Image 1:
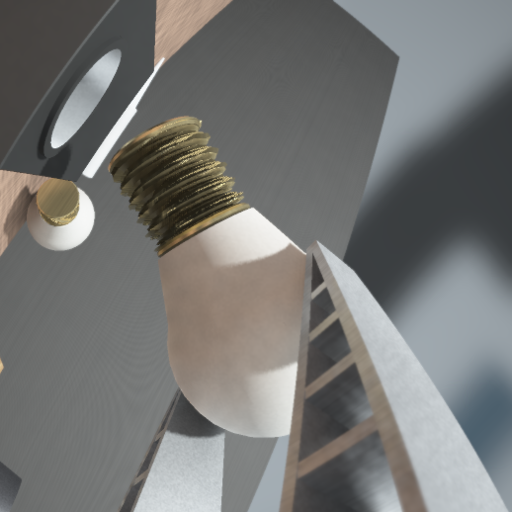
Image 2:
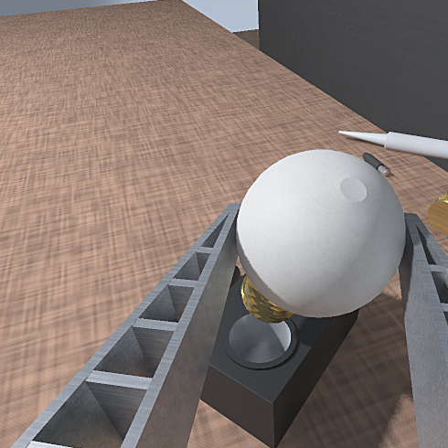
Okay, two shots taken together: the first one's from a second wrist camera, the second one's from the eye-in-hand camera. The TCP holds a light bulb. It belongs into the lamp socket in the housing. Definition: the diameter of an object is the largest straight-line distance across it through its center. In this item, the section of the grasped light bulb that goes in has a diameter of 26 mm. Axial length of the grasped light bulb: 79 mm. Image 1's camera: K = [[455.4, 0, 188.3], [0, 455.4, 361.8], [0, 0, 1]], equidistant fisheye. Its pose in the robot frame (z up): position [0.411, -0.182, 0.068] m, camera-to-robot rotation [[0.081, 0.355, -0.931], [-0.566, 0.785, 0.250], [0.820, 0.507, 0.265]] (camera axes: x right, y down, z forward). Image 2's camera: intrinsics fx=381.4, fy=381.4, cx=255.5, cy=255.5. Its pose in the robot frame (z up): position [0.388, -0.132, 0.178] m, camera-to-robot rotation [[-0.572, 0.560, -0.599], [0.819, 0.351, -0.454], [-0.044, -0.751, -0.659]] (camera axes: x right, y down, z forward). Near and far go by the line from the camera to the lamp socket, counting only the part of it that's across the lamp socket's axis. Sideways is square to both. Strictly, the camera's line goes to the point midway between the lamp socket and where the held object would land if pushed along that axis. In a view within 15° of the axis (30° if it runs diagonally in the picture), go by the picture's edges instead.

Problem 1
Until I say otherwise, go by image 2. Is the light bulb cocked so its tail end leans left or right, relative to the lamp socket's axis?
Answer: Right
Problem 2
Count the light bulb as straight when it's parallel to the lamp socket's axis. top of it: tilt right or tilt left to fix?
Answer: left
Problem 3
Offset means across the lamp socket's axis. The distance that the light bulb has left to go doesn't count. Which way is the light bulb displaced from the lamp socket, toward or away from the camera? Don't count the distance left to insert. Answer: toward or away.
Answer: away
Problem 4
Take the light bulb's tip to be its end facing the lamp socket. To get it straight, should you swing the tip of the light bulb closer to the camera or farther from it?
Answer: closer
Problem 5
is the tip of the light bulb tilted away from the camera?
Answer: yes
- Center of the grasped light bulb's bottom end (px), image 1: (152, 143)
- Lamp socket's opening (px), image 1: (86, 98)
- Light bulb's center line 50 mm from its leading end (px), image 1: (253, 321)
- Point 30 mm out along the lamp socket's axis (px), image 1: (197, 169)
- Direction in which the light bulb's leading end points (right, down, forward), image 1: [-0.49, -0.86, -0.16]
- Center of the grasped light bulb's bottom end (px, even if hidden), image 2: (270, 294)
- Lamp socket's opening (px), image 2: (259, 335)
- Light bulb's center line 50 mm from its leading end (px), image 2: (311, 242)
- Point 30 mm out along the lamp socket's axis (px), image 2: (256, 287)
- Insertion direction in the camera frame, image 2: [0.04, 0.75, 0.66]
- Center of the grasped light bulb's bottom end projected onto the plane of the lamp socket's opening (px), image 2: (271, 321)
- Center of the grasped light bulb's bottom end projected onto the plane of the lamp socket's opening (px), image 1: (91, 106)
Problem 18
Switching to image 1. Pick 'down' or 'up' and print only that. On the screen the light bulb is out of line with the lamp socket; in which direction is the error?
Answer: down
